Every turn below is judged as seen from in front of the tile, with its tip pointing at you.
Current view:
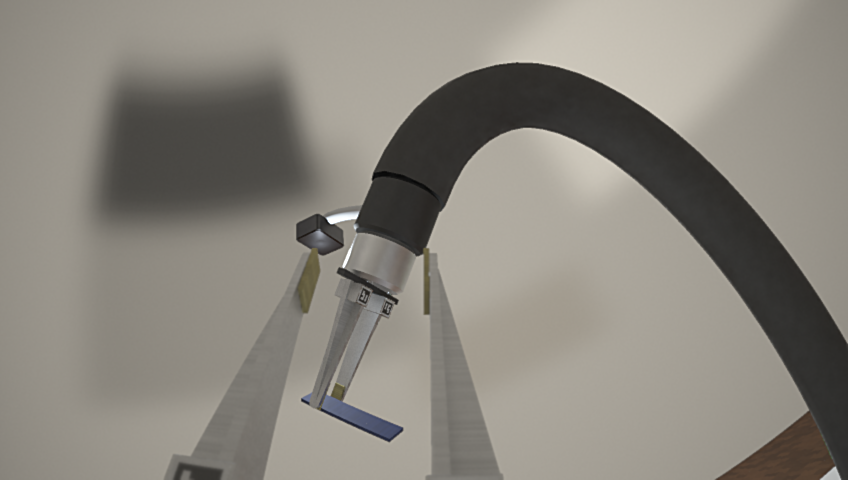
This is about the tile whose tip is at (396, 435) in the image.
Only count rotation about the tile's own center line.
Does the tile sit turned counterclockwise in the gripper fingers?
yes
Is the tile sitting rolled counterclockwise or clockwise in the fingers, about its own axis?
counterclockwise
